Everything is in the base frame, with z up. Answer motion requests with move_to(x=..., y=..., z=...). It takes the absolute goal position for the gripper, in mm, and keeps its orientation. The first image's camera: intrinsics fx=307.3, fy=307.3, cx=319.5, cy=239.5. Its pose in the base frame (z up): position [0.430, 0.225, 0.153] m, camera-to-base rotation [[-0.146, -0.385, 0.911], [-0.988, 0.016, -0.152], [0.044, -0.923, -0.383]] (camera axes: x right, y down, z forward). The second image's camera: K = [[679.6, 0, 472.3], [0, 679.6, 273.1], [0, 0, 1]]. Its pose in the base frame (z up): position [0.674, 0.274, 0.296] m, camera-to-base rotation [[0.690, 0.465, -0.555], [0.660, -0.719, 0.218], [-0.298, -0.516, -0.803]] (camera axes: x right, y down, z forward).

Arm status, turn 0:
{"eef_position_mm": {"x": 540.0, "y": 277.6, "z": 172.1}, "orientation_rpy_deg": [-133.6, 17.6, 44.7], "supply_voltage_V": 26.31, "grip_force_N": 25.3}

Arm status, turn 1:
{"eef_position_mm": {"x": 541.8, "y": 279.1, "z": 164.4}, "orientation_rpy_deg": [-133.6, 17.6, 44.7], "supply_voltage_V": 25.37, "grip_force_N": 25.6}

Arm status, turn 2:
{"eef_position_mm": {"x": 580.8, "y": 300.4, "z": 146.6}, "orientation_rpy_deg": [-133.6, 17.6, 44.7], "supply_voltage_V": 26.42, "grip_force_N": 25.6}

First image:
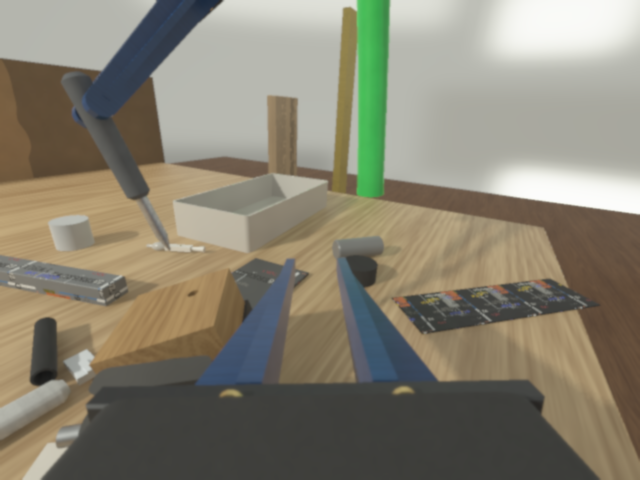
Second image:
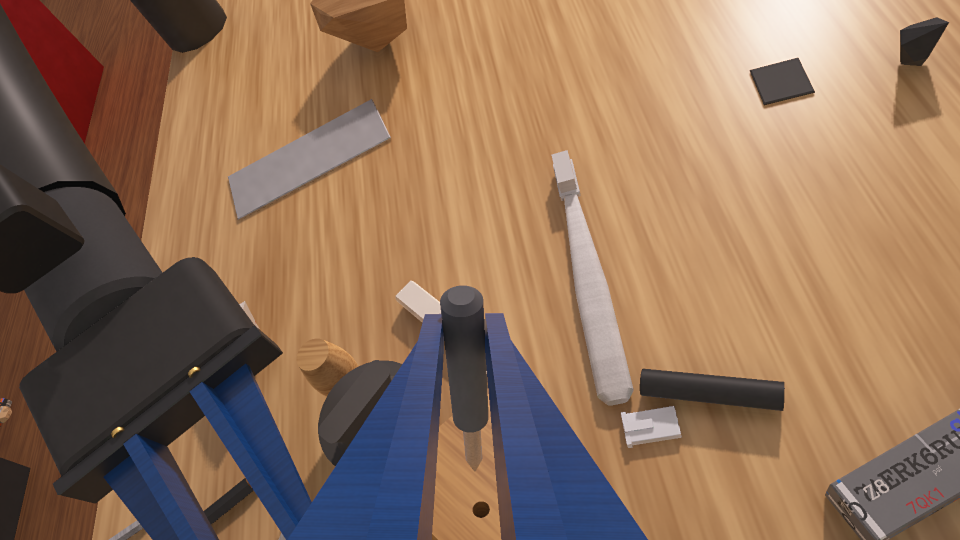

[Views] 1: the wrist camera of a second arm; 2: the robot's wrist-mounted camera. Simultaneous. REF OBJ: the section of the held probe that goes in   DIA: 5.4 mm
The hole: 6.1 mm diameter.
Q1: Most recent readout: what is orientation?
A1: [-133.6, 17.6, 44.7]

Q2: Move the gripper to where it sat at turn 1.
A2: move_to(x=541.8, y=279.1, z=164.4)
